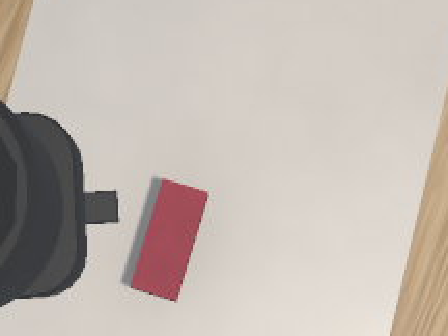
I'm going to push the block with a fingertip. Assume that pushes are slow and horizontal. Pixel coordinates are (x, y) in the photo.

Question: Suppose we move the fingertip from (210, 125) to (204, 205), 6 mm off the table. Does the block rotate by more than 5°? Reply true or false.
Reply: true
